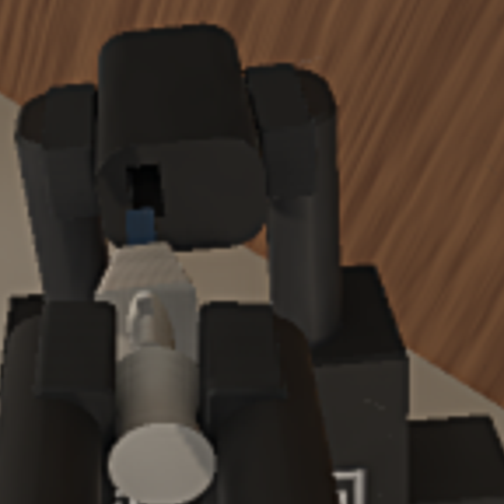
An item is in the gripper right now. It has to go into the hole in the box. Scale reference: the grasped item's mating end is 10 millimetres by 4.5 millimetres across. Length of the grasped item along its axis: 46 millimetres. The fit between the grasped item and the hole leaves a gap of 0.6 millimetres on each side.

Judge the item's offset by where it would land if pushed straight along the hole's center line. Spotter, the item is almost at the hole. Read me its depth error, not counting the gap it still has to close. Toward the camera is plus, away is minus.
-3 mm
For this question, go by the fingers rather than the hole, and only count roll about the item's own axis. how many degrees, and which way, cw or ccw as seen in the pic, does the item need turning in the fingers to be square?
8° cw
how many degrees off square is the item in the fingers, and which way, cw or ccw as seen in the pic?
8° ccw
